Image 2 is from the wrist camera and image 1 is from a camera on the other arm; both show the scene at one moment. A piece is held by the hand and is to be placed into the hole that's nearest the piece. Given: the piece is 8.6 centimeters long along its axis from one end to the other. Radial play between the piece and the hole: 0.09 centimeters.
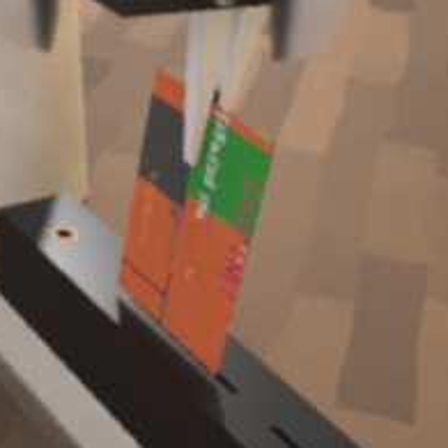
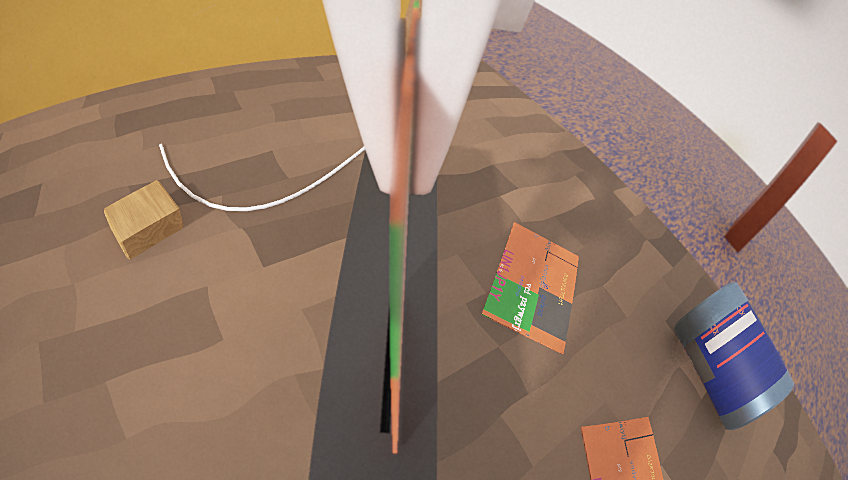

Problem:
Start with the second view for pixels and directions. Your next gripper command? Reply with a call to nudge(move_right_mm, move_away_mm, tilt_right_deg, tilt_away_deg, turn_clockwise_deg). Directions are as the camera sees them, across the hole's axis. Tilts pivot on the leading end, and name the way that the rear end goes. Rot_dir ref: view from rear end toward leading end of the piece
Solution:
nudge(-2.3, 7.1, -1, 0, 1)
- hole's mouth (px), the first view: (181, 342)
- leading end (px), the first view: (164, 327)
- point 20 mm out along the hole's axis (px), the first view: (192, 295)
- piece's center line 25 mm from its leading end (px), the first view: (177, 268)
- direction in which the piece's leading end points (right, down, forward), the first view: [-0.19, 0.86, 0.46]
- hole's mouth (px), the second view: (390, 342)
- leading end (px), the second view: (398, 360)
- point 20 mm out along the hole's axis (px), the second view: (389, 307)
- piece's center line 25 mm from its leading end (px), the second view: (400, 315)
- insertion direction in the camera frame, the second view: [-0.05, 0.67, 0.74]
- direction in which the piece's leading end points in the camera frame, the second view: [-0.06, 0.67, 0.74]
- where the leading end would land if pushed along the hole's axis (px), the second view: (398, 364)
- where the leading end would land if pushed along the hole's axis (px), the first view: (163, 333)
